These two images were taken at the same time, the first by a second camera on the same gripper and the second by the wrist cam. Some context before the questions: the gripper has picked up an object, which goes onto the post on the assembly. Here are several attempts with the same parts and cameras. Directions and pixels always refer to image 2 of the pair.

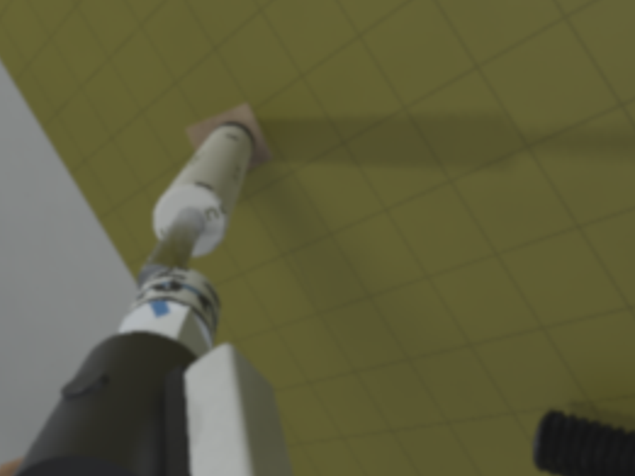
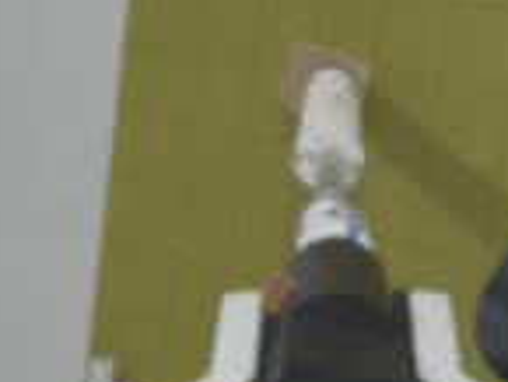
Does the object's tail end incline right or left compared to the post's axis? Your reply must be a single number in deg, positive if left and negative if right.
-1
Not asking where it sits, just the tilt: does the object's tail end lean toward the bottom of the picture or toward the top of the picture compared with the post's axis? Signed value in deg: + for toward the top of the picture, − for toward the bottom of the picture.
0

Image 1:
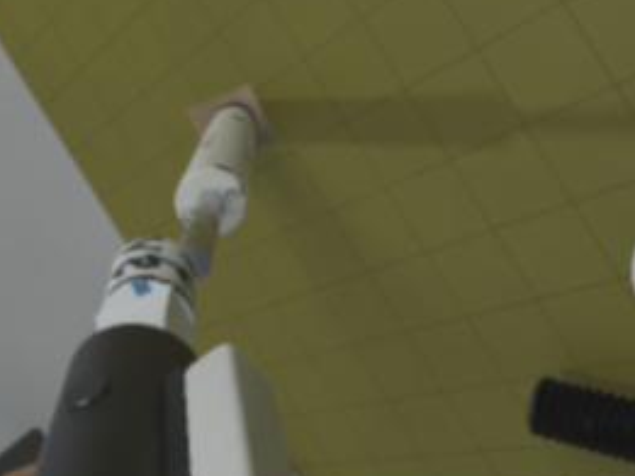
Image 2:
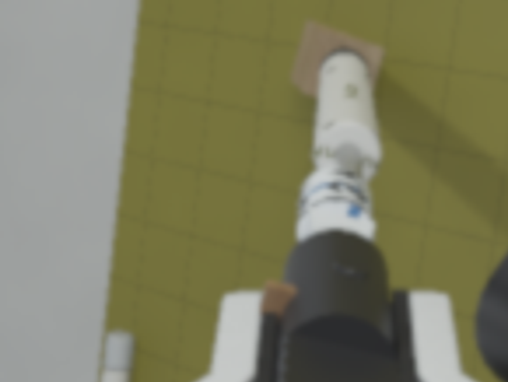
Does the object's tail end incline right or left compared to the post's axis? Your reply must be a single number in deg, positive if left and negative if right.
0
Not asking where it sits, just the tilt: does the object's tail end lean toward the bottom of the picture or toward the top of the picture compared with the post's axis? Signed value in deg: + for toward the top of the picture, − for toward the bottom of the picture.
-6
